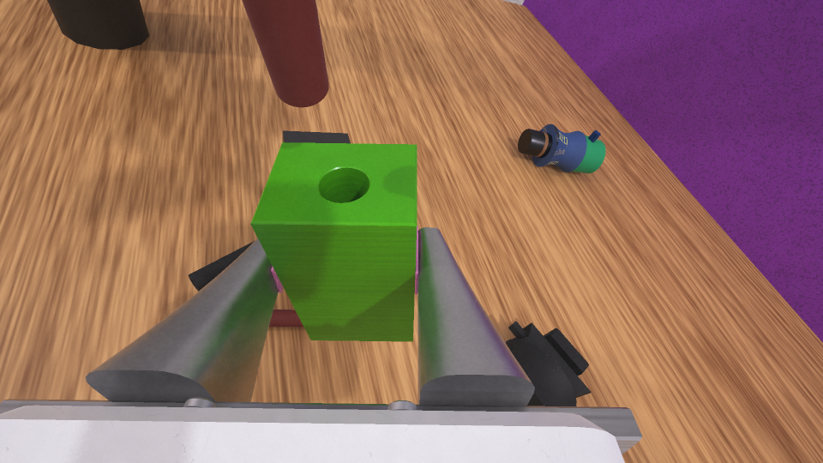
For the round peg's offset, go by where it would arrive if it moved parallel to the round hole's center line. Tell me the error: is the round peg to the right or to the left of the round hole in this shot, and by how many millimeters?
To the left, 4.5 millimeters

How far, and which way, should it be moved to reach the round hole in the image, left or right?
4.5 mm right

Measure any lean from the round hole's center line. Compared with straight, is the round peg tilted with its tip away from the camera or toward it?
It's tilted with its tip away from the camera.
